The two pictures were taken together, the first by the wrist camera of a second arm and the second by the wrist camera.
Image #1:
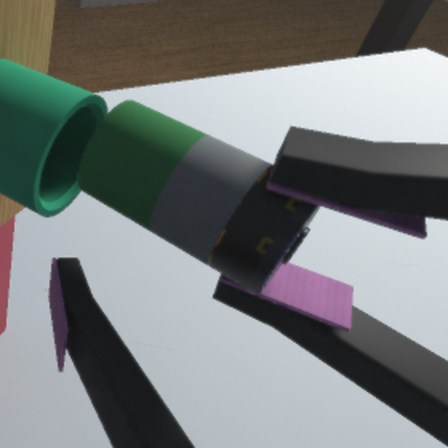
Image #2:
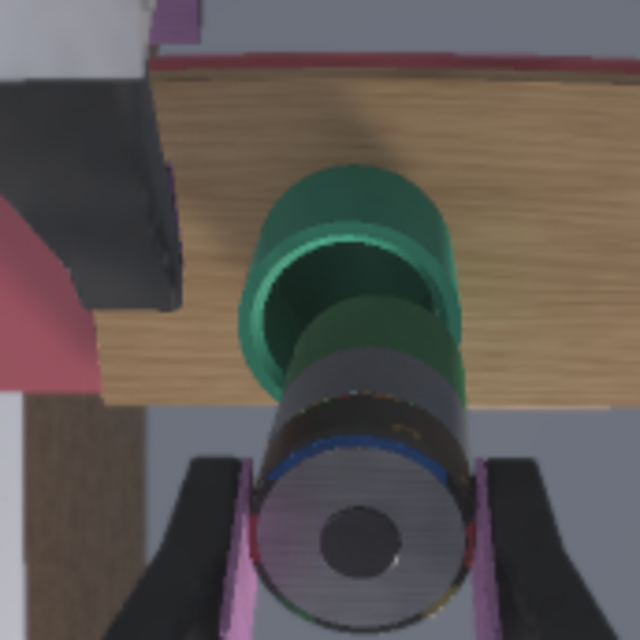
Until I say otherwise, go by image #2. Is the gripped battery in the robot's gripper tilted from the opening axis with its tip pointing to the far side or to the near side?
Far side
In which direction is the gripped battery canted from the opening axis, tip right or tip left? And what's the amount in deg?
Right, 2°
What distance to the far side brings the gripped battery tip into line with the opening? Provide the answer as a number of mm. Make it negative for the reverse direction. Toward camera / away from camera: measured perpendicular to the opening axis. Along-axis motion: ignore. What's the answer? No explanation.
-5.9
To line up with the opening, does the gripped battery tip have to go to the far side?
No
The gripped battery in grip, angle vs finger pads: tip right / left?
Right
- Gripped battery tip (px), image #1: (108, 147)
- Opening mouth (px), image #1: (73, 158)
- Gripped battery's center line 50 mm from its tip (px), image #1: (254, 224)
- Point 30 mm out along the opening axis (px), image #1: (154, 196)
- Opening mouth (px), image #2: (349, 328)
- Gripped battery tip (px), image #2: (377, 377)
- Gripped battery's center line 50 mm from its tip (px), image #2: (364, 504)
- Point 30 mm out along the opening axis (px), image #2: (344, 400)
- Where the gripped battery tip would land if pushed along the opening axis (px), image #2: (377, 357)
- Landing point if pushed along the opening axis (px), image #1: (85, 137)
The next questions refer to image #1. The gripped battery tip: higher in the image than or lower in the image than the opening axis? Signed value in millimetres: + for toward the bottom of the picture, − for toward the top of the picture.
-8.0
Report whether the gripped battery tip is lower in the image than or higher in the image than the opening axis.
Higher
